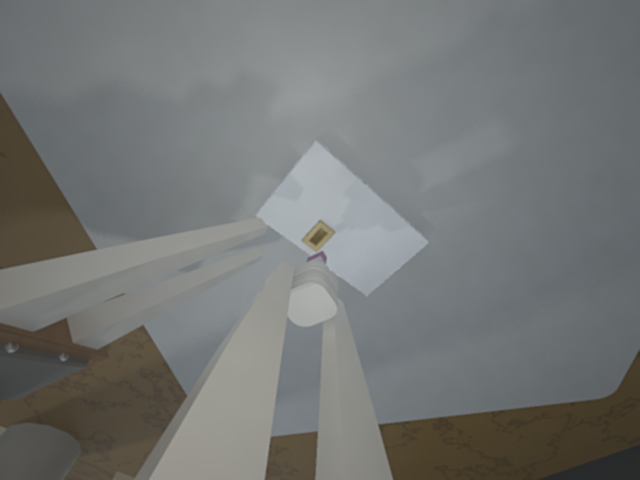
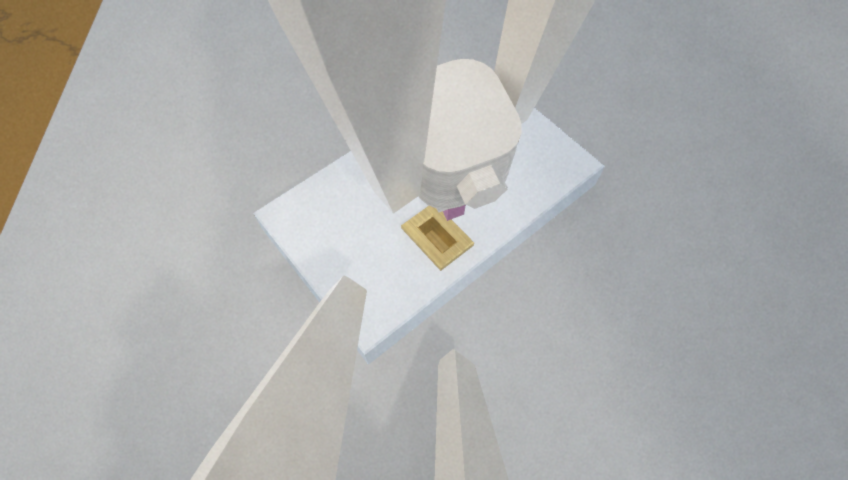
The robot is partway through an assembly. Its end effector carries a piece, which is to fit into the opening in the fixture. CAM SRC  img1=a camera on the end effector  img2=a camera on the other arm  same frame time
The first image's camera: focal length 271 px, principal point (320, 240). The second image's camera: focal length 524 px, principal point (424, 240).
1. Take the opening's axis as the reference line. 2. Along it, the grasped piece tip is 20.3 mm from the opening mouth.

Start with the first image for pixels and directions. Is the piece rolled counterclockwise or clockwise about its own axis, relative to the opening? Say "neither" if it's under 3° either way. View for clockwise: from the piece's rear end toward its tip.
Clockwise

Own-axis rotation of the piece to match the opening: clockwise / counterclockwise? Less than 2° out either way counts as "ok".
Counterclockwise

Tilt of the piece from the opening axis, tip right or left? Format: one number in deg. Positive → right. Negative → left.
7

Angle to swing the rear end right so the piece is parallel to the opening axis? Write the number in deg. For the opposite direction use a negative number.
7

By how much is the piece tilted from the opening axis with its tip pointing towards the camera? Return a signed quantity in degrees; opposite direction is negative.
1

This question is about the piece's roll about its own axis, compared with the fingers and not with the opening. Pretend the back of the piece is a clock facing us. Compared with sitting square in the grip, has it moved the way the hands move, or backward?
It has moved the way the hands move, 18°.

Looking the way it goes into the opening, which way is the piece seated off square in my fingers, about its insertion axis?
Clockwise

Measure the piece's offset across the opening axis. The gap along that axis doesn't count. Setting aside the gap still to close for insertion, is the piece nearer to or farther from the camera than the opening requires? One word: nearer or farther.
farther

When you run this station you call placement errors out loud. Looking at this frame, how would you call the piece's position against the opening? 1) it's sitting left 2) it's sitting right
1

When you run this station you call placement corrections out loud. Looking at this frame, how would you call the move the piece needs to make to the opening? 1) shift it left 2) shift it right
2
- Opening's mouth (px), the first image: (318, 237)
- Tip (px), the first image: (317, 256)
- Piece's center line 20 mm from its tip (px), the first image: (313, 277)
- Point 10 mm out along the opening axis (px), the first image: (318, 244)
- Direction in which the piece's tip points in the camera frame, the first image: [0.10, -0.47, 0.88]
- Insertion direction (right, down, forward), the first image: [-0.02, -0.46, 0.89]
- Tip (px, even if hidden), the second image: (447, 202)
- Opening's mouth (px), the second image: (437, 233)
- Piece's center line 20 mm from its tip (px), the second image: (451, 166)
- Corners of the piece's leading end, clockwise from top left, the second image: (432, 189), (448, 183), (463, 214), (447, 220)
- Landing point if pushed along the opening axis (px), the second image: (445, 237)
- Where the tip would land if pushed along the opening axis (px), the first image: (316, 240)
